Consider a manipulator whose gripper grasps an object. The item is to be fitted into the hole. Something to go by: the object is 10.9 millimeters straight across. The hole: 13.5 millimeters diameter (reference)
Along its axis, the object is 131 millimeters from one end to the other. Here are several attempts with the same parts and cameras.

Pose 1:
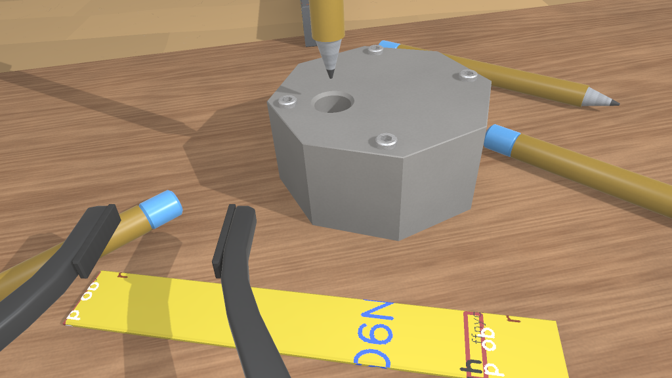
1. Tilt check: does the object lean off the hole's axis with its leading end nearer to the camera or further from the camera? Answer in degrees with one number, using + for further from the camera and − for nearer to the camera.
-0.3
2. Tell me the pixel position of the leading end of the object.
(331, 77)
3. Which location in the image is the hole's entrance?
(332, 101)
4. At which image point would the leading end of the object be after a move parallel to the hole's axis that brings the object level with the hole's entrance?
(332, 101)

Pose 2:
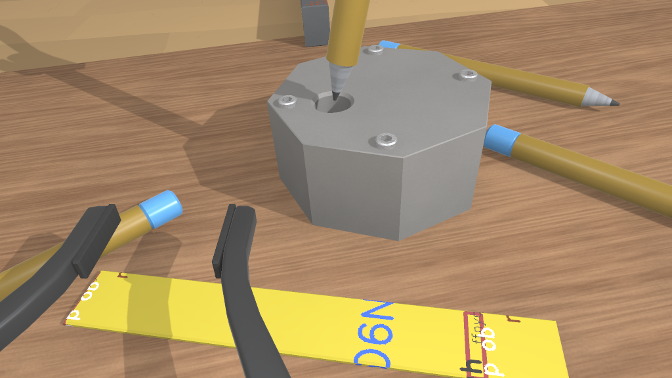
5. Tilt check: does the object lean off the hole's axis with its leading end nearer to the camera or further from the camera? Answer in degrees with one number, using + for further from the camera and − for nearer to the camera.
-2.8
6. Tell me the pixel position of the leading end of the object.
(334, 100)
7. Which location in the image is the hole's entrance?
(332, 101)
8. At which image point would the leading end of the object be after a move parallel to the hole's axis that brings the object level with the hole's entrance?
(334, 103)

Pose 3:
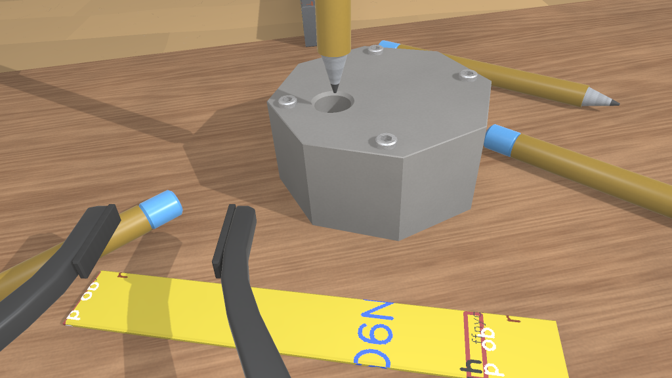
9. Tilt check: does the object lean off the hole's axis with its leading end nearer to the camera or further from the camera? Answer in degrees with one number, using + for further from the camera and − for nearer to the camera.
-0.3
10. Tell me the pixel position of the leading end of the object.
(335, 92)
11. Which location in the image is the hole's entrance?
(332, 101)
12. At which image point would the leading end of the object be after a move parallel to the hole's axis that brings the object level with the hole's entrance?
(336, 109)

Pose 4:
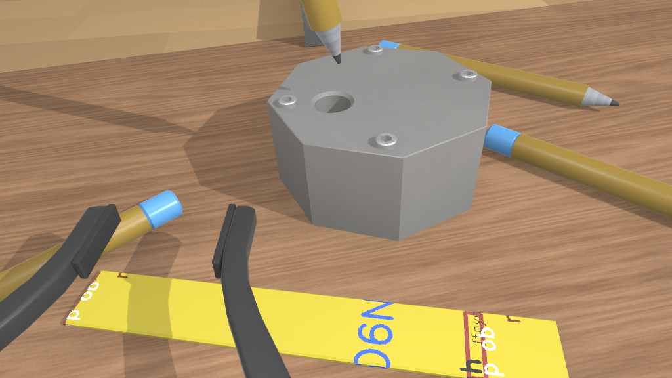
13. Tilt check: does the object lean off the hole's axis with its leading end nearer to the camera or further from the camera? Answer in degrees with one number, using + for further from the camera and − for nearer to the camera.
5.6
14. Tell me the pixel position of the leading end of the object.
(339, 63)
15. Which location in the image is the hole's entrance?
(332, 101)
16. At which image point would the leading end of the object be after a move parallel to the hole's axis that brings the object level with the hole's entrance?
(340, 101)

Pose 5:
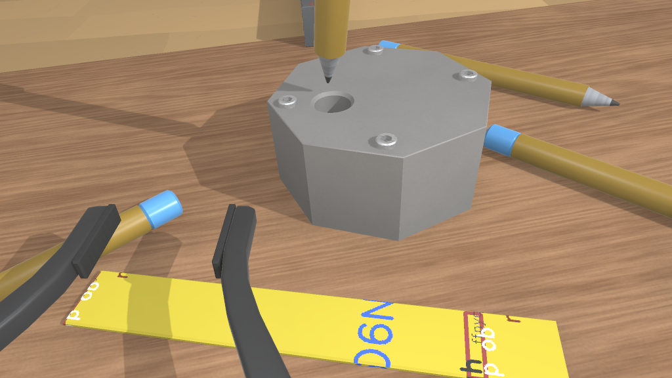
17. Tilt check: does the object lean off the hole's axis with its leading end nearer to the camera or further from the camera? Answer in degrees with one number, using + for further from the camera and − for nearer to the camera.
15.7
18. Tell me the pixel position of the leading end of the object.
(327, 82)
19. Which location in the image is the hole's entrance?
(332, 101)
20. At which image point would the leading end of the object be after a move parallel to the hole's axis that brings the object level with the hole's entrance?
(328, 94)

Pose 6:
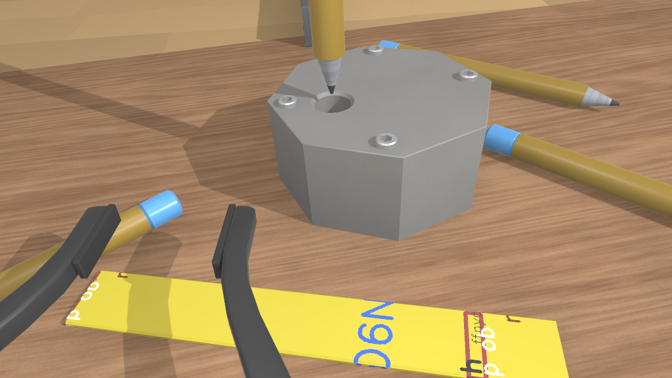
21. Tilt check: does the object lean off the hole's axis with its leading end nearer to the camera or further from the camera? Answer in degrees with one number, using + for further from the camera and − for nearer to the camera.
0.0
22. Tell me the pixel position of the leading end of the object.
(331, 93)
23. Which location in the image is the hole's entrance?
(332, 101)
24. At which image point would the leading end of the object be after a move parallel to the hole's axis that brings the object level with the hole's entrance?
(332, 101)

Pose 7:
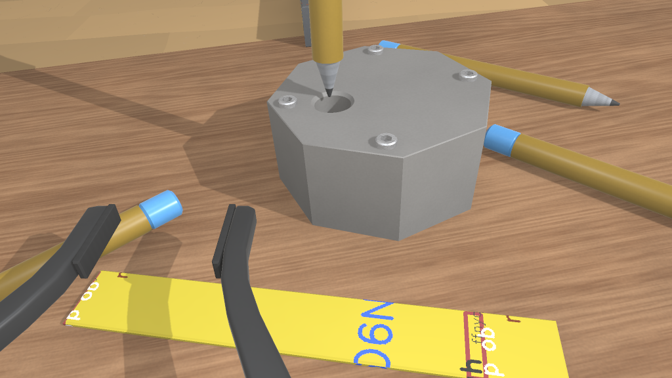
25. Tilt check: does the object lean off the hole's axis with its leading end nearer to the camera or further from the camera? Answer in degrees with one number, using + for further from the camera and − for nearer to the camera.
-0.9
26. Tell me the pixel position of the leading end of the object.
(329, 96)
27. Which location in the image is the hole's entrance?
(332, 101)
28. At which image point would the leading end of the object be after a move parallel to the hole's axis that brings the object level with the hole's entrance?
(329, 96)

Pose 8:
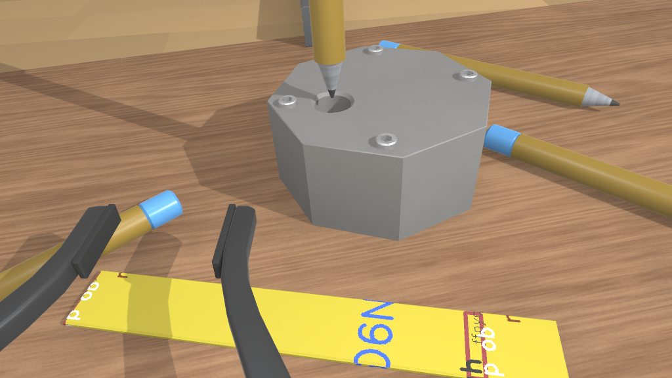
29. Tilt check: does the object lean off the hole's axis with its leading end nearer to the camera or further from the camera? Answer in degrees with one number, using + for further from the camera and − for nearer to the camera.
0.0
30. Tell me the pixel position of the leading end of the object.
(332, 97)
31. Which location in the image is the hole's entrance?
(332, 101)
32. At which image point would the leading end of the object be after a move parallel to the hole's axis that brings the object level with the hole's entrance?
(332, 101)
